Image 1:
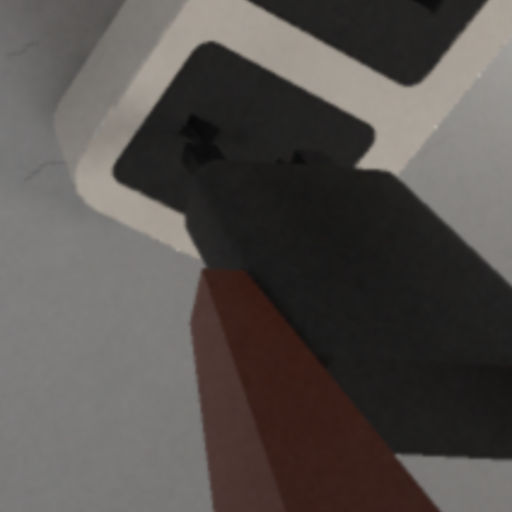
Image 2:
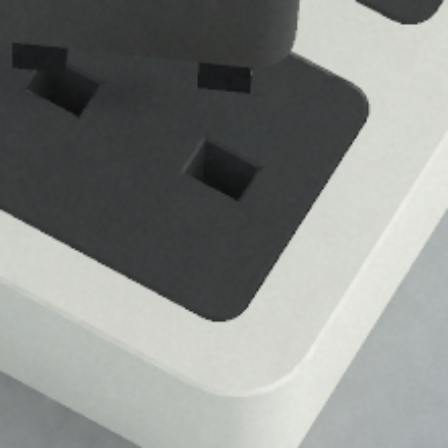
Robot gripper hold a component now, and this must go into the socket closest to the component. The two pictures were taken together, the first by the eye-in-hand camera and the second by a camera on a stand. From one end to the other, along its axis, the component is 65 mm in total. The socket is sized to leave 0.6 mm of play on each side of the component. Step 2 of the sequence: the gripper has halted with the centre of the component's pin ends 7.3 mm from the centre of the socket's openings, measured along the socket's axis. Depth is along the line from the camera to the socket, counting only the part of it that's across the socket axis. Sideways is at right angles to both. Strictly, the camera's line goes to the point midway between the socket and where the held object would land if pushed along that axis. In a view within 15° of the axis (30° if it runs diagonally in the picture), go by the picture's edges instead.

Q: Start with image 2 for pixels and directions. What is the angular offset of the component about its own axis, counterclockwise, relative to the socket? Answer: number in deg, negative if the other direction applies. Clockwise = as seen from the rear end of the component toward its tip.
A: +24.1

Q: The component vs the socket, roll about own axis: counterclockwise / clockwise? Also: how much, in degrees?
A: 24.1° counterclockwise

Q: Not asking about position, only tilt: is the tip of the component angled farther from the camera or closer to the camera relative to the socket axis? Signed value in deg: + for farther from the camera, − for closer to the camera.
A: 0.0

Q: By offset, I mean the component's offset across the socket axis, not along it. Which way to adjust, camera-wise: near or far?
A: Near.

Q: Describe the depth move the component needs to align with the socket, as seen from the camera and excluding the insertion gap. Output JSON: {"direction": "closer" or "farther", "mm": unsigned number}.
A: {"direction": "closer", "mm": 4}

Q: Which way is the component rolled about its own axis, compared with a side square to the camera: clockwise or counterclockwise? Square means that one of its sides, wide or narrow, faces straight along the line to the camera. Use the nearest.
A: Clockwise

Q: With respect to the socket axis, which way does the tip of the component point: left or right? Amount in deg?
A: 0.0°

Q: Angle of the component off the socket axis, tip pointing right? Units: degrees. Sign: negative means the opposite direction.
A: 0.0

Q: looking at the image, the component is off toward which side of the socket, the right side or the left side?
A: the left side

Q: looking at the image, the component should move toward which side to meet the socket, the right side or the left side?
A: the right side
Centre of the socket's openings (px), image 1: (243, 154)
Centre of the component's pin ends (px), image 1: (252, 154)
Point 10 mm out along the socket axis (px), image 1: (262, 179)
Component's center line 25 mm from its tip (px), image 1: (308, 227)
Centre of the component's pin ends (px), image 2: (132, 68)
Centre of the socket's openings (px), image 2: (142, 126)
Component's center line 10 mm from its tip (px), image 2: (134, 26)
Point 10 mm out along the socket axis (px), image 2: (143, 87)
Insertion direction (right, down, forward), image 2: [-0.05, 0.38, 0.92]
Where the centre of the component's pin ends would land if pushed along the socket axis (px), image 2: (131, 97)
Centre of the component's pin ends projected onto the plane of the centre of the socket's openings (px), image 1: (238, 137)
